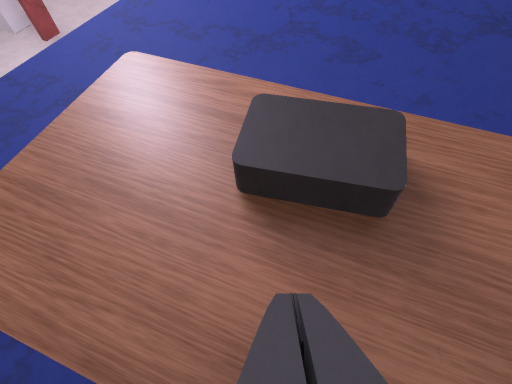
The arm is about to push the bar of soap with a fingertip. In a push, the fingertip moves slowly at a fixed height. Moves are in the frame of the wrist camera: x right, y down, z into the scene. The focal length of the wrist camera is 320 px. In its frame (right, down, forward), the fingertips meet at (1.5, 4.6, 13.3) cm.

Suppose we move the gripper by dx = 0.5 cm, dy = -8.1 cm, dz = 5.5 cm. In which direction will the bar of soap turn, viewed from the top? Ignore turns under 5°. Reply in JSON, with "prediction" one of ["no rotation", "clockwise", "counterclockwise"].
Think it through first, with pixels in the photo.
The push goes from (292, 303) to (290, 132).
In the photo, it goes mostly up.
The center of mass is at (318, 151).
The push's line passes left of the center of mass.
Pushing up, left of the center of mass, turns it clockwise.
Answer: {"prediction": "clockwise"}
